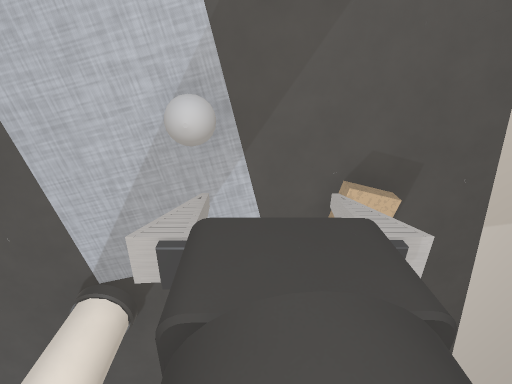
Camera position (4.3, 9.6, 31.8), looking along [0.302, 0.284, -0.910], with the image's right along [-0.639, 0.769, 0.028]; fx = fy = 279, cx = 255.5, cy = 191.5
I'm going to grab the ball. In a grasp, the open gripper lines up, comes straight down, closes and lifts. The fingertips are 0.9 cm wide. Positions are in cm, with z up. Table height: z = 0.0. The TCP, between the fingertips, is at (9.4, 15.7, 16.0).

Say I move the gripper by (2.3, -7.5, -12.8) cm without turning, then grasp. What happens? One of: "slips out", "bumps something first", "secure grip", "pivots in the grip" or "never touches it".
secure grip
